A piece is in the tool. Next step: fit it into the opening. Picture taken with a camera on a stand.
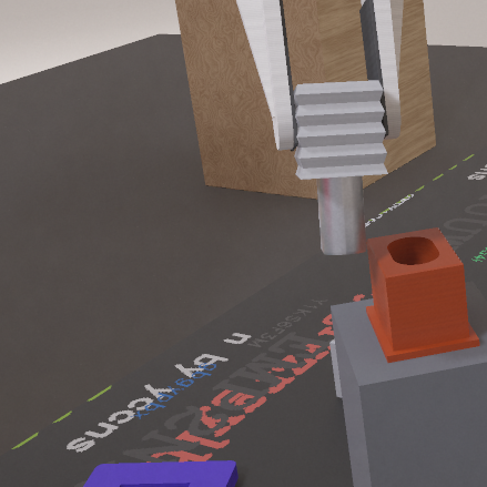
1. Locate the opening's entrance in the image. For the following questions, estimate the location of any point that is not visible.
(413, 250)
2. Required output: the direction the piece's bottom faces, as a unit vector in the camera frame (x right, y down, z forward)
[0.06, 1.00, 0.08]
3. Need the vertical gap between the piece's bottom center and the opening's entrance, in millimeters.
2.7 mm
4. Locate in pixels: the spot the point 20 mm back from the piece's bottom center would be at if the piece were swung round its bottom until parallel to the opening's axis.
(334, 176)
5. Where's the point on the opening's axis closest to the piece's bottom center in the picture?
(412, 240)
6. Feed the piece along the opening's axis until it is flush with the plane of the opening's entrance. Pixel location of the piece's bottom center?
(345, 261)
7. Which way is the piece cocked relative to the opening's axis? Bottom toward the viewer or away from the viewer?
Toward
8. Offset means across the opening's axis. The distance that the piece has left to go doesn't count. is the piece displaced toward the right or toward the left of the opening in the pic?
toward the left
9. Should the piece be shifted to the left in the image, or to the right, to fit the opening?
It should be shifted to the right.
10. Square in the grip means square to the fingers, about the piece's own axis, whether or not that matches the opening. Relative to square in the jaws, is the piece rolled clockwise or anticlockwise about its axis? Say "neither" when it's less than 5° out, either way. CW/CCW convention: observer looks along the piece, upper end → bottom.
neither
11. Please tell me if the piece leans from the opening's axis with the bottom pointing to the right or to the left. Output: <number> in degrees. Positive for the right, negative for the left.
-3
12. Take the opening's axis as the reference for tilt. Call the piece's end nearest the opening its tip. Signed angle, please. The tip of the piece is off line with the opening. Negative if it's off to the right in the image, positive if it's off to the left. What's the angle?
3°
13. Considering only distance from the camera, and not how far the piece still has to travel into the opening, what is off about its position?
It is too close to the camera
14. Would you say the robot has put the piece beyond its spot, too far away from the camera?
No
